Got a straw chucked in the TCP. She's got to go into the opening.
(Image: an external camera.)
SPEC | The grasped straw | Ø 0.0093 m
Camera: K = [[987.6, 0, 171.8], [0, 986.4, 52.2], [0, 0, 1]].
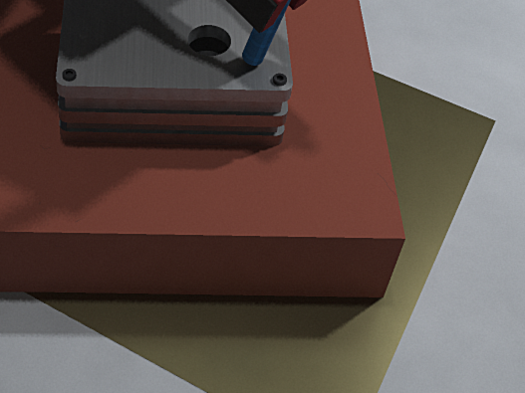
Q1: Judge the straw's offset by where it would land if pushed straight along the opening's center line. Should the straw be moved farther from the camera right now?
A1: Yes
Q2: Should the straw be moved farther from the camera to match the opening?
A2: Yes
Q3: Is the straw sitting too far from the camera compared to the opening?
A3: No
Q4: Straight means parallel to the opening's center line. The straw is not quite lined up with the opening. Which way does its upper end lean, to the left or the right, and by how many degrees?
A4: To the right, 11°
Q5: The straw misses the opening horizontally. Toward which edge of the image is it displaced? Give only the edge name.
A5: right
